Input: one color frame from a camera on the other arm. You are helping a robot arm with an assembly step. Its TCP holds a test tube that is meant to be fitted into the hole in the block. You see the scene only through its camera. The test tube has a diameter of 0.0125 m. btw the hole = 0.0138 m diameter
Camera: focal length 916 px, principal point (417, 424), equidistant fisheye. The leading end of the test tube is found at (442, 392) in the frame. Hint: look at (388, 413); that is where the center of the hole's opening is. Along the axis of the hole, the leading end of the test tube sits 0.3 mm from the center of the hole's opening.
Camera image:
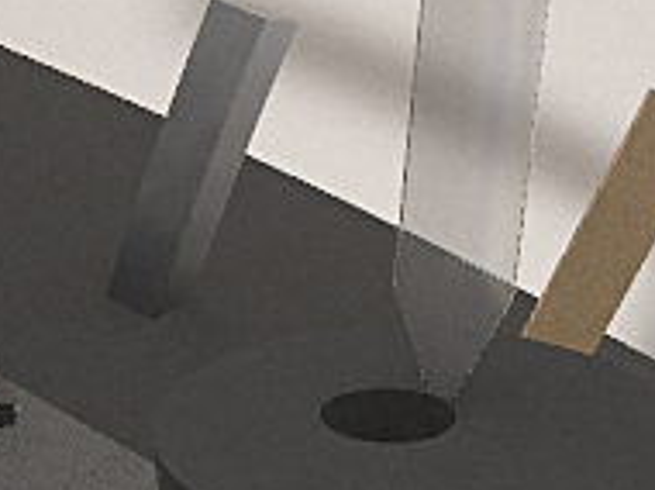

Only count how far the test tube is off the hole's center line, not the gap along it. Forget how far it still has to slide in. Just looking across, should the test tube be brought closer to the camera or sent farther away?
closer
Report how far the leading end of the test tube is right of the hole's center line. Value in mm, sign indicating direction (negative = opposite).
5.5
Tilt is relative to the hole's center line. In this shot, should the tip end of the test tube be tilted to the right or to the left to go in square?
It should be tilted to the right.
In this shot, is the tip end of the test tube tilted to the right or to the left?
It's tilted to the left.
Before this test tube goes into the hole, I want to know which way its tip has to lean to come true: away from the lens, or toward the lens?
Away from the lens
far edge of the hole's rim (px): (391, 388)
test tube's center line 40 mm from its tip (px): (483, 10)
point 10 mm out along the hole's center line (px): (390, 319)
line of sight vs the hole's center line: 66 degrees
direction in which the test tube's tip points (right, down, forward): [-0.10, 0.93, 0.37]
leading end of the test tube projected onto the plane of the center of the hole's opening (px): (442, 395)
